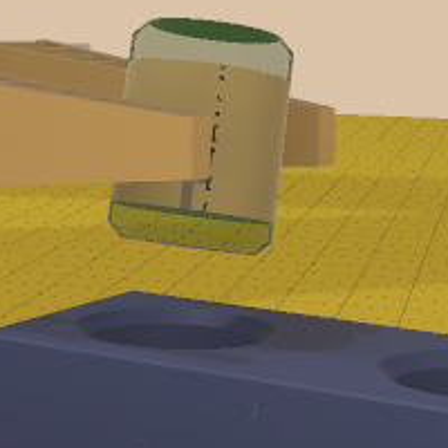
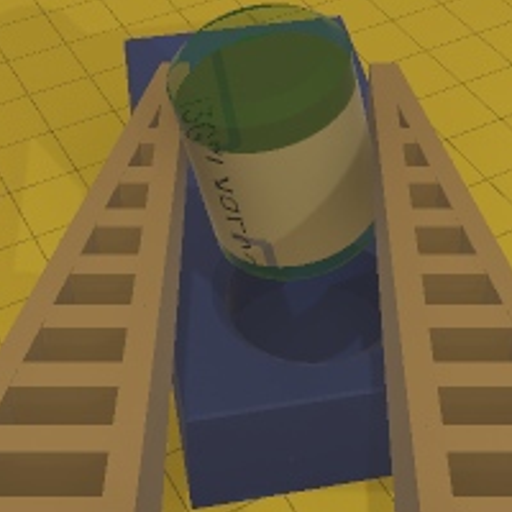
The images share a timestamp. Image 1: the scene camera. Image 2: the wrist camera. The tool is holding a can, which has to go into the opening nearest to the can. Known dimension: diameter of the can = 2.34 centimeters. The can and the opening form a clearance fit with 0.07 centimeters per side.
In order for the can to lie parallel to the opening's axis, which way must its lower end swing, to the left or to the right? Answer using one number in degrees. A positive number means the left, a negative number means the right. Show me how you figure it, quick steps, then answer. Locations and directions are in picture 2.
Lower end at [302, 224]
30 mm back along its center line: [255, 57]
If it were straight, that would be at [304, 48]
The difference has a component of 48.3 px to the left
At about 8.09 px/mm, that's 48.3 / 8.09 = 6.0 mm
Its tail end leans asin(6.0 / 30) = 12° that way, so its lower end points to the right
Answer: +12
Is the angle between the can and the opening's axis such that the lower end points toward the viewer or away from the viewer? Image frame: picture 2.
away
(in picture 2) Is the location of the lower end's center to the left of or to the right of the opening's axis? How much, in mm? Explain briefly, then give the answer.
Lower end at [302, 224], opening at [311, 286]
Gap along the axis ≈ 11.5 mm
Pushed straight in, it lands at [301, 282]
Its miss has a component of 10.6 px to the left
Scale that way ≈ 6.96 px/mm
Offset = 10.6 / 6.96 = 1.5 mm
Answer: left, 1.5 mm
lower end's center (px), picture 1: [187, 246]
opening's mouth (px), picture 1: [175, 327]
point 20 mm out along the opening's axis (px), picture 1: [178, 186]
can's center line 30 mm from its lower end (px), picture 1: [213, 37]
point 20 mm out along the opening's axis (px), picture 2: [313, 181]
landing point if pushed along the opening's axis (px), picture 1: [185, 326]
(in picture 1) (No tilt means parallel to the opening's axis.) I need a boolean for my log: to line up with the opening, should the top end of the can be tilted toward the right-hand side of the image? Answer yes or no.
no
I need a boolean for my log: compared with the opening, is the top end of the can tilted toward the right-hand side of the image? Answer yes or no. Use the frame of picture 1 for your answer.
yes
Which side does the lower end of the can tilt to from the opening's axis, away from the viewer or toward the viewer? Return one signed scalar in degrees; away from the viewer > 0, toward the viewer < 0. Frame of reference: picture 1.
-10
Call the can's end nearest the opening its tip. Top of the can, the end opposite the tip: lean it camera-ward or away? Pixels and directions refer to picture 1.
Camera-ward
